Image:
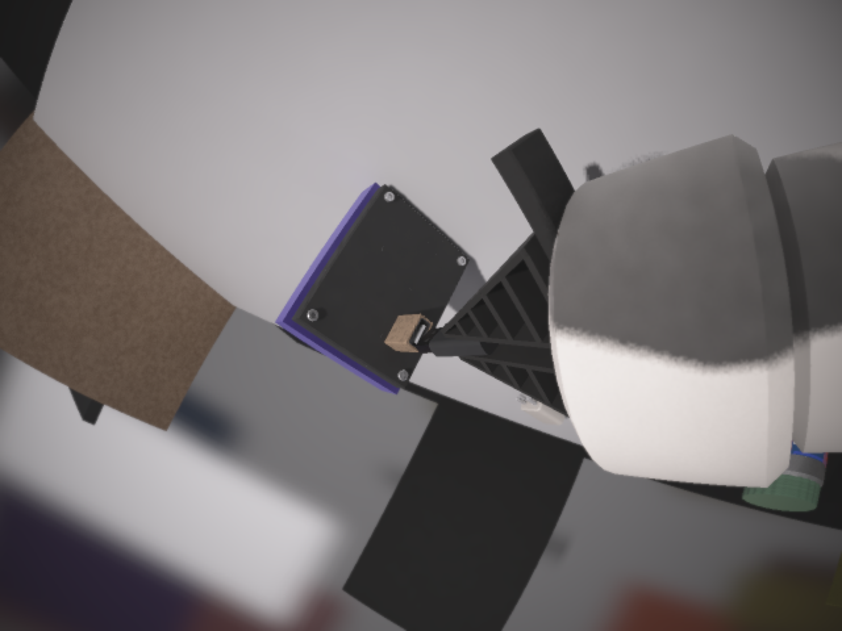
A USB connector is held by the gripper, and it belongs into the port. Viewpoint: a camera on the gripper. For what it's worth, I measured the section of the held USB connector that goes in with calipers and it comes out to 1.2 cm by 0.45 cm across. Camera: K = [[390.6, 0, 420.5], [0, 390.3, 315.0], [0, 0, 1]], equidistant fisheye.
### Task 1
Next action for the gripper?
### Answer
Swing the USB connector's rear end 4 degrees toward the bottom of the picture and 2 degrees toward the viewer, pivoting on its leading end. Twist it 18 degrees anticlockwise, as seen from its rear end. Shift the USB connector 3.5 mm toward the top of the picture and 2.6 mm away from the viewer. Then push it straight in.
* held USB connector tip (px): [425, 340]
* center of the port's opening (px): [419, 333]
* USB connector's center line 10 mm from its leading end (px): [439, 339]
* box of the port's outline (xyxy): [409, 318, 429, 348]
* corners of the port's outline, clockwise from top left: [421, 318], [429, 324], [417, 348], [409, 342]
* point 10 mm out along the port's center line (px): [432, 333]
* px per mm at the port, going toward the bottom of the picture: 2.2
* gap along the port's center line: 8.5 mm
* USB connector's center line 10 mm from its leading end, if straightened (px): [438, 341]
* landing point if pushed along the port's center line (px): [414, 340]
